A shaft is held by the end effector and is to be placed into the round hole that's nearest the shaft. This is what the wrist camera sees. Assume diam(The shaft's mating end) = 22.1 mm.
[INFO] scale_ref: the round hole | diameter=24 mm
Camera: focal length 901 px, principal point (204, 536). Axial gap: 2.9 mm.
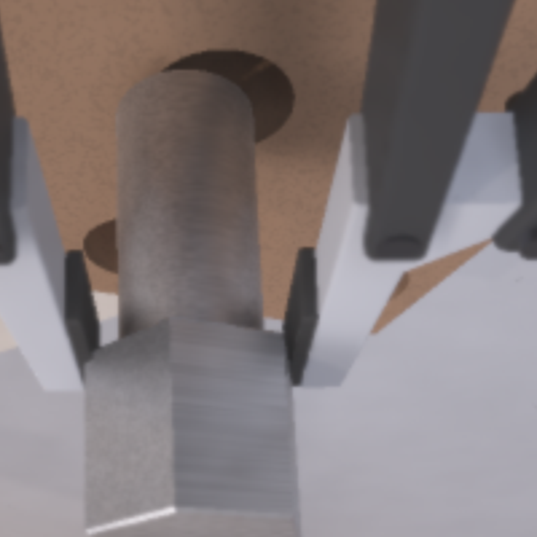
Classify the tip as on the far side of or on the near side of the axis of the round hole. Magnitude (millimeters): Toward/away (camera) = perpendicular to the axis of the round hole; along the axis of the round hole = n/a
0 mm
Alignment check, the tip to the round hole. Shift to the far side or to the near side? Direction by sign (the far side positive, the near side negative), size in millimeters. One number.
0
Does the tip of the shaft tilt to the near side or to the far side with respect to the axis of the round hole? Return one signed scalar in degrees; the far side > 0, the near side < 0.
1
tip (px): (184, 120)
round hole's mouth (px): (220, 104)
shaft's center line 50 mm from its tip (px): (194, 410)
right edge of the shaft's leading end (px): (252, 117)
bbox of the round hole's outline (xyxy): [147, 49, 294, 150]
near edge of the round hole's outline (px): (221, 49)
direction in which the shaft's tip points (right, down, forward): [-0.03, -0.97, 0.23]
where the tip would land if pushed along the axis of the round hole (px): (184, 104)
